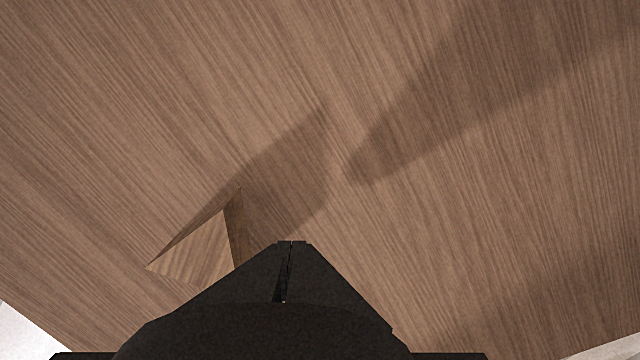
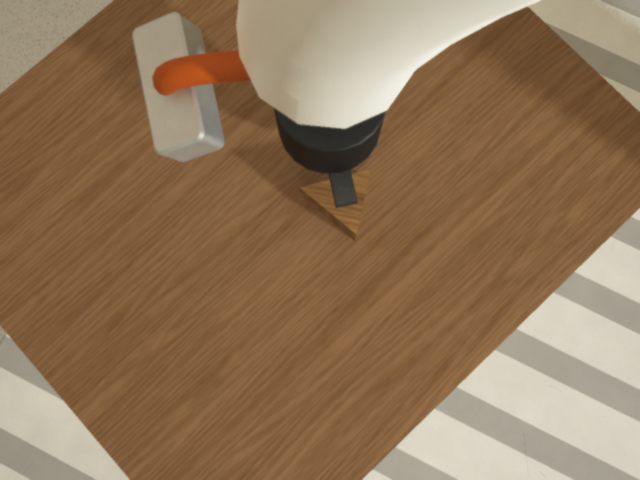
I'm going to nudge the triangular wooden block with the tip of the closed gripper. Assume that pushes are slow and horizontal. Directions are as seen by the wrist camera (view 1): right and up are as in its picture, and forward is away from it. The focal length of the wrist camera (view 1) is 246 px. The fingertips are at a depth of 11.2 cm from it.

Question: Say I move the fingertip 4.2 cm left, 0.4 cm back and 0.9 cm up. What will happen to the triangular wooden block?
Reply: It slides, and turns counterclockwise by about 35° (seen from above).

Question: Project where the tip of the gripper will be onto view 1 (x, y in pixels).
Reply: (194, 232)

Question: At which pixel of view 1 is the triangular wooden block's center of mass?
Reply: (213, 245)

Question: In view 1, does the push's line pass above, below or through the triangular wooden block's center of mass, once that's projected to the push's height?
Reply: Above it

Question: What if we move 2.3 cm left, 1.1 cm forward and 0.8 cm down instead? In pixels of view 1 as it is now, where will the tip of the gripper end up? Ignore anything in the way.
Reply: (249, 259)

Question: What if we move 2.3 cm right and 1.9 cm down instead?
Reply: (342, 292)

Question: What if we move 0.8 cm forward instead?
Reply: (294, 246)
